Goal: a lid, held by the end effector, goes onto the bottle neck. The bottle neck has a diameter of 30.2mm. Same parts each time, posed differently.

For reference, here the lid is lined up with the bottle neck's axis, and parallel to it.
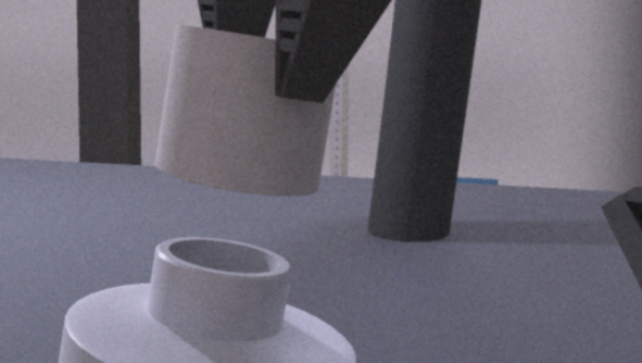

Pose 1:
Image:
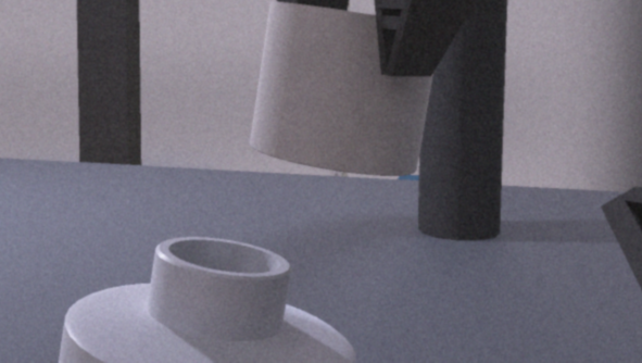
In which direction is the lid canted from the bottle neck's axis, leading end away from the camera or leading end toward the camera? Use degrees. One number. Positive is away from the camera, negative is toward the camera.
1
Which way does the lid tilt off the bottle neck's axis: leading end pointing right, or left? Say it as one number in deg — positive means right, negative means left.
1
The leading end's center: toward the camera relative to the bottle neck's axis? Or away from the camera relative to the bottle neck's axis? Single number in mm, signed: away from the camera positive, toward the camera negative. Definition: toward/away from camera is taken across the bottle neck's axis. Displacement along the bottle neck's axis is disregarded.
-1.9
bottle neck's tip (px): [224, 255]
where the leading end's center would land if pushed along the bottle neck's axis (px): [313, 272]

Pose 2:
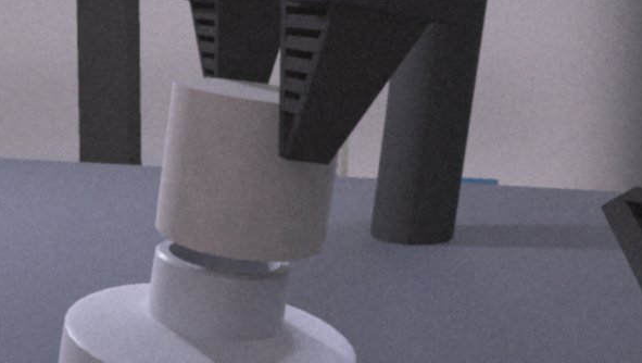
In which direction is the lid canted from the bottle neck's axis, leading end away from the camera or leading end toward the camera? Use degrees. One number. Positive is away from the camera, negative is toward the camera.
2
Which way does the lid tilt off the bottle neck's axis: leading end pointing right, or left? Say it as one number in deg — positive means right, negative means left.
1
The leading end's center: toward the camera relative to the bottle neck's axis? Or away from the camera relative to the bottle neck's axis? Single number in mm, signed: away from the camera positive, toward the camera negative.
-6.5
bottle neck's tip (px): [224, 255]
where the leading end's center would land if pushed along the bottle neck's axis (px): [235, 265]

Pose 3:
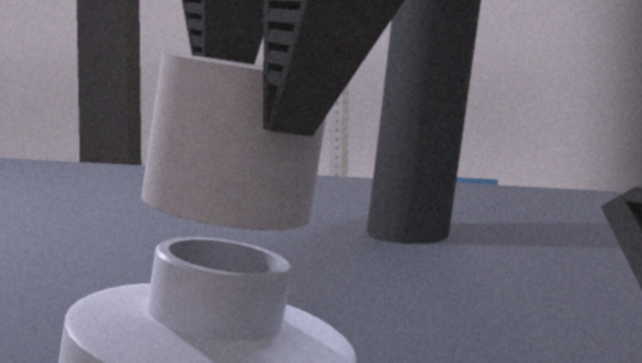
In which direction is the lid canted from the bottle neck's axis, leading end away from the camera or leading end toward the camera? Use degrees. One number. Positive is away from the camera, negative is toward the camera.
-1
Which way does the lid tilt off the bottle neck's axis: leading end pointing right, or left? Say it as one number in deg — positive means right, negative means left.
0
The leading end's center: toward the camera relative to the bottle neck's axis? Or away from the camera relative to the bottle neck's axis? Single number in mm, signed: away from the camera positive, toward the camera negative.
-5.3
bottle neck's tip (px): [224, 255]
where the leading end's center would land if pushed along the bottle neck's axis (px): [217, 260]

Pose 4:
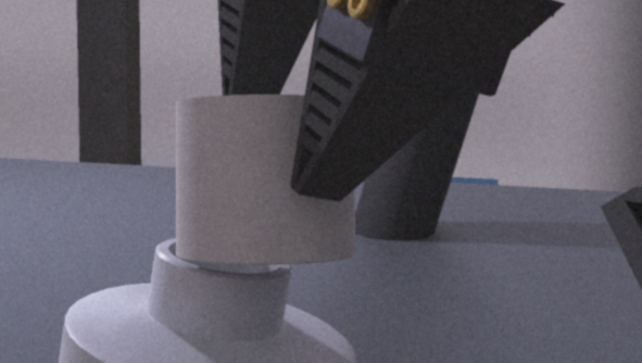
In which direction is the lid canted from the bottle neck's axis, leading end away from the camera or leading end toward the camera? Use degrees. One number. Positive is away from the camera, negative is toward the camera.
-9
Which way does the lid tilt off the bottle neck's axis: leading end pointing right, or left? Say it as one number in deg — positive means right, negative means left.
10
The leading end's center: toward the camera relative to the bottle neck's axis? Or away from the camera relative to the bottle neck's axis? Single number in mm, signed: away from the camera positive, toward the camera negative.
-15.4
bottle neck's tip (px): [224, 255]
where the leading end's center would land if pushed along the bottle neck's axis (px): [261, 281]

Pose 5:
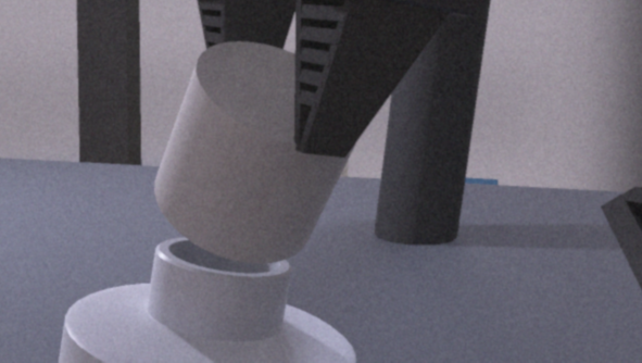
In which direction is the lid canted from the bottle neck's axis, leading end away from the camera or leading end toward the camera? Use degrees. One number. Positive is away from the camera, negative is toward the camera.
27
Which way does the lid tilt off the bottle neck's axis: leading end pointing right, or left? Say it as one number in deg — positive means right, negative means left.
-11
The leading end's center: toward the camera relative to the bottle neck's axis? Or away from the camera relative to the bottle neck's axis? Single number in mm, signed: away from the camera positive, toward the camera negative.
0.3
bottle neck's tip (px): [224, 255]
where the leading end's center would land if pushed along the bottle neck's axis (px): [225, 255]

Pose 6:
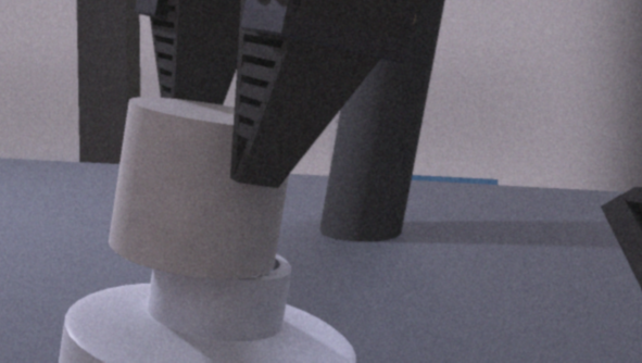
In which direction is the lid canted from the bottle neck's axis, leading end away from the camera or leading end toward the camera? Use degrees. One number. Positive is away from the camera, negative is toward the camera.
1
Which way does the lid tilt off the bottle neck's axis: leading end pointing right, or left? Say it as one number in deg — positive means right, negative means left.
0
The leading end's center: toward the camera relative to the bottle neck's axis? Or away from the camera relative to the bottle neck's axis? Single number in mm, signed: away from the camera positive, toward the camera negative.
-2.7
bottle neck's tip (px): [224, 255]
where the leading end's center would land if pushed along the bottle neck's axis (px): [191, 253]

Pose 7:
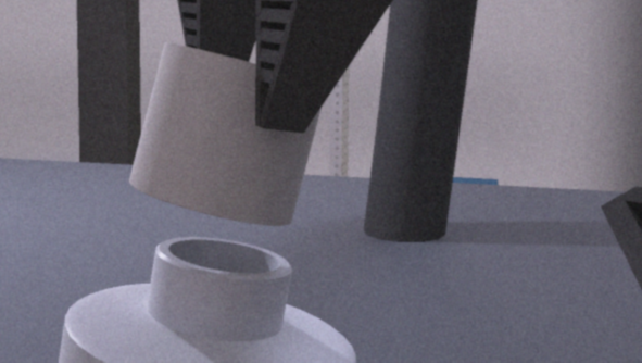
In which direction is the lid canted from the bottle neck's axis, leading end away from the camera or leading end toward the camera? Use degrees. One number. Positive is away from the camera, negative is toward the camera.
-3
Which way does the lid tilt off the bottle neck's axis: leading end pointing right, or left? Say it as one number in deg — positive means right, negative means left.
-6
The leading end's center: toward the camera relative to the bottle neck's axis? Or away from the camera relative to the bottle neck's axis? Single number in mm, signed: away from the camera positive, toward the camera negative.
-2.3
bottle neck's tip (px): [224, 255]
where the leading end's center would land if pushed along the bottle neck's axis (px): [202, 254]
